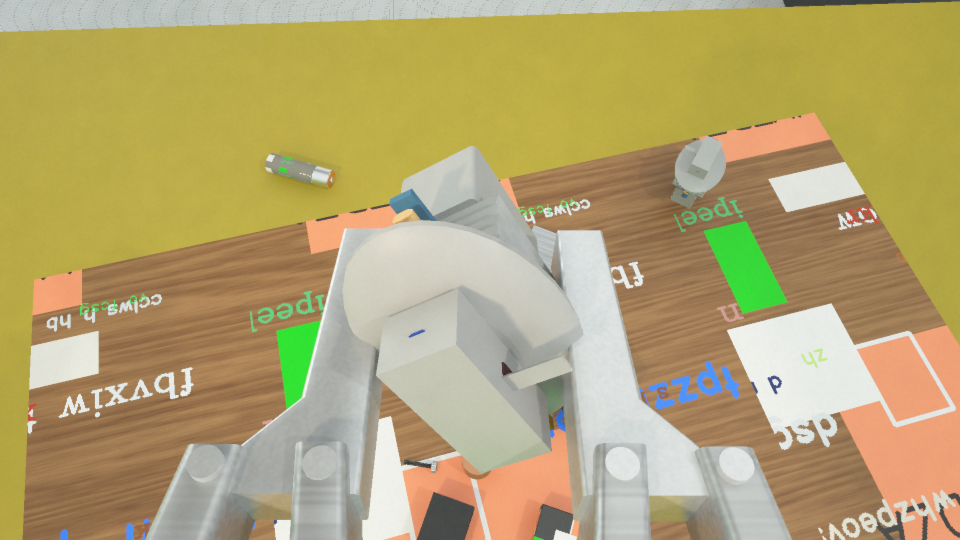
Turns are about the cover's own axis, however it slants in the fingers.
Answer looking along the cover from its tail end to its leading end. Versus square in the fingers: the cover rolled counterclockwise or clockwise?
Counterclockwise
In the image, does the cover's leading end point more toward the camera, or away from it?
Away
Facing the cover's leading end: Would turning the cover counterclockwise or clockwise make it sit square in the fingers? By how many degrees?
Counterclockwise, 30 degrees
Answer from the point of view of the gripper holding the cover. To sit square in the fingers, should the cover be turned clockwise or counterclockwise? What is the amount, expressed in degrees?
Clockwise, 30 degrees
